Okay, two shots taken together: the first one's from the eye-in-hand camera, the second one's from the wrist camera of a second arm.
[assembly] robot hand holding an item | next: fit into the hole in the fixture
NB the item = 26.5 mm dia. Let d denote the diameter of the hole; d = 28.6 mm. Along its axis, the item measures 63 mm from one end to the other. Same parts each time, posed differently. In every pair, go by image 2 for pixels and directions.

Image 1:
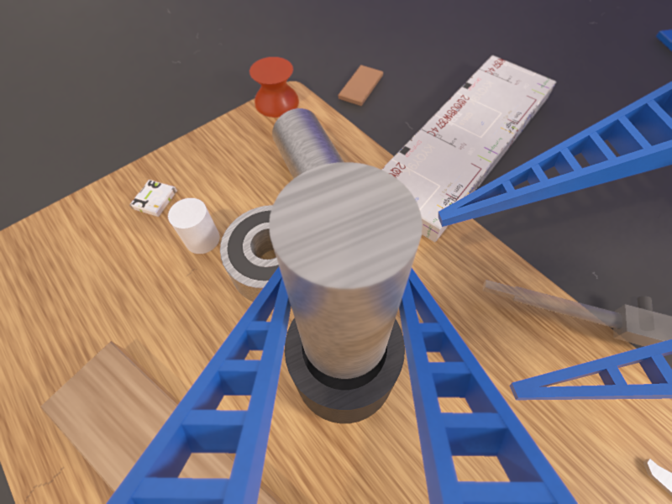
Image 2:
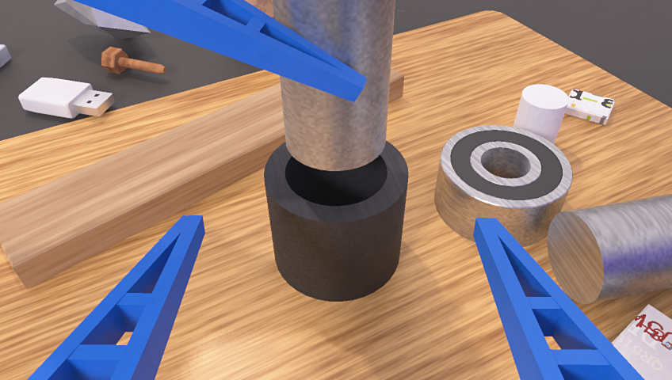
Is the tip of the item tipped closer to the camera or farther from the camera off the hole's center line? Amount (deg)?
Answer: 0.0°
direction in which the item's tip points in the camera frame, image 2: [0.01, 0.73, 0.68]
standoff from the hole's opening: 0.0112 m

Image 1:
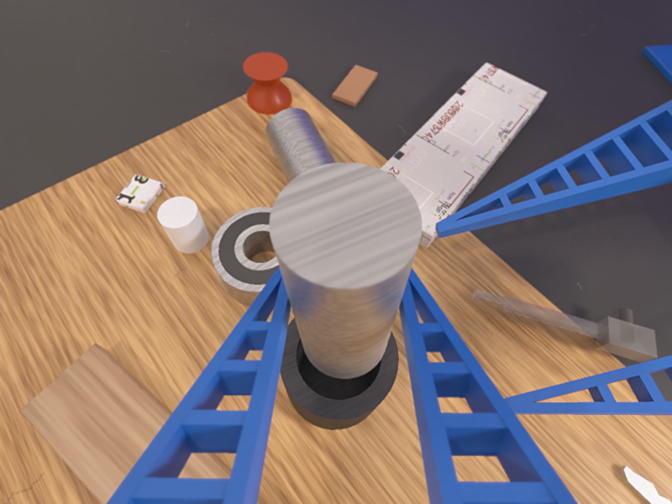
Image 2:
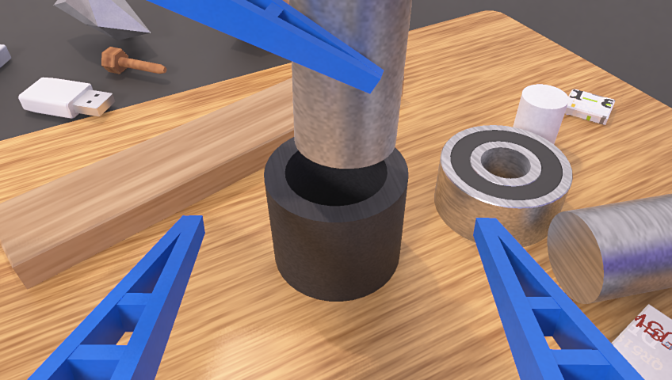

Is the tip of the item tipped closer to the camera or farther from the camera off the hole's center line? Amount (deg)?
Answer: 3.1° closer
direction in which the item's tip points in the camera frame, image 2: [-0.02, 0.77, 0.64]
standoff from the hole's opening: 0.0126 m

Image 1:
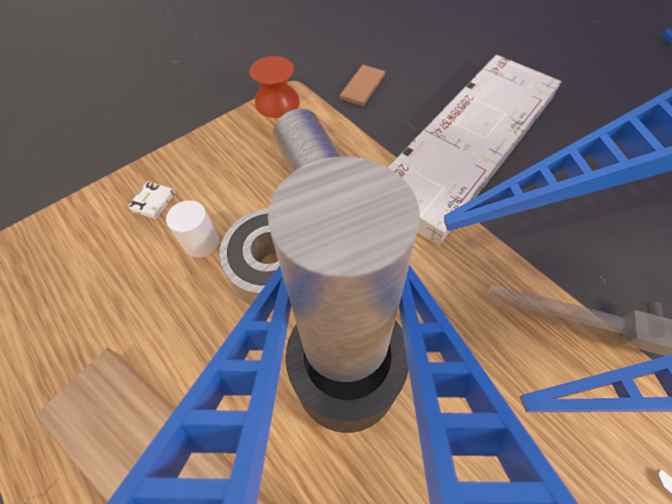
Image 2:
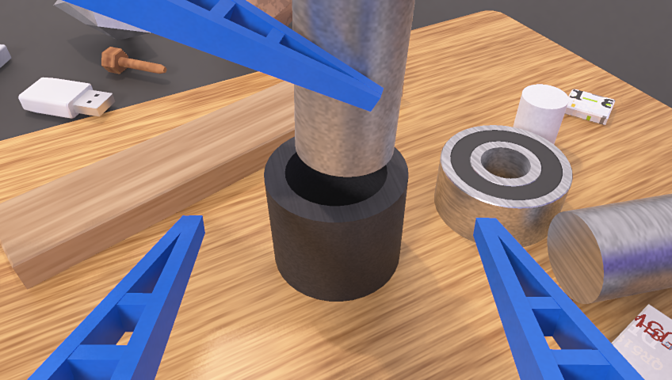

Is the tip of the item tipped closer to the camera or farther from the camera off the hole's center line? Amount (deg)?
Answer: 0.0°
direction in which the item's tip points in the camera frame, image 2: [-0.04, 0.73, 0.68]
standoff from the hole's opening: 0.0091 m

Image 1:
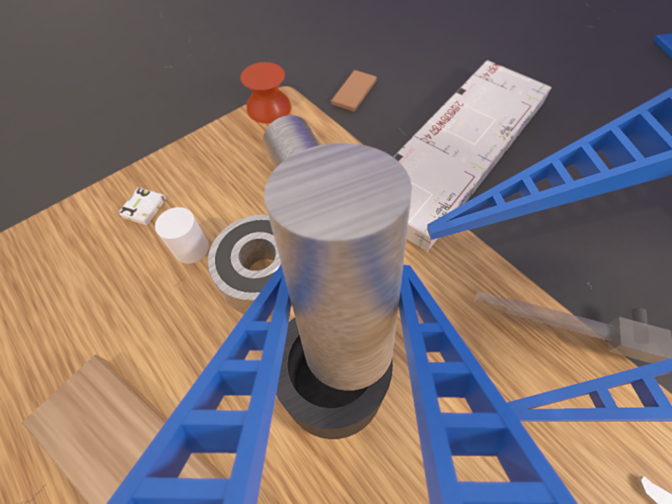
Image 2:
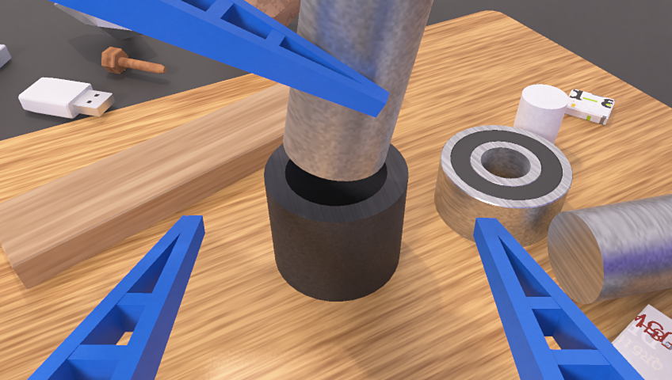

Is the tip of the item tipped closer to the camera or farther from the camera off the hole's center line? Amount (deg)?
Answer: 0.0°
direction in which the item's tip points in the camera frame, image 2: [-0.17, 0.72, 0.67]
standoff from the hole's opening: 0.0131 m
